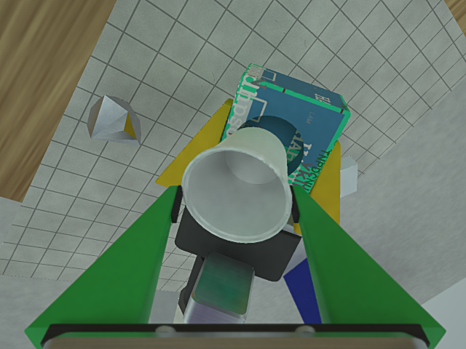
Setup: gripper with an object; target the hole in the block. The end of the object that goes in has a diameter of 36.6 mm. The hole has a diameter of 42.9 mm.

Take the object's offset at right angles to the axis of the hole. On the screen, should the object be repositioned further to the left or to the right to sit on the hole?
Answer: It should be repositioned further to the right.
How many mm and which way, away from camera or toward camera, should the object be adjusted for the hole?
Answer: 1.5 mm toward the camera.
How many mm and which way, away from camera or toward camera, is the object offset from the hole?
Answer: 1.5 mm away from the camera.
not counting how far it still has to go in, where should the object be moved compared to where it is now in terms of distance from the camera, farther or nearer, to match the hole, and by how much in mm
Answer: nearer, 1.5 mm
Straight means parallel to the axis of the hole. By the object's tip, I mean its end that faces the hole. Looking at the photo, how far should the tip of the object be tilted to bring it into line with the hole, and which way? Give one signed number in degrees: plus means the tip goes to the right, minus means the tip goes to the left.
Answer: -6°
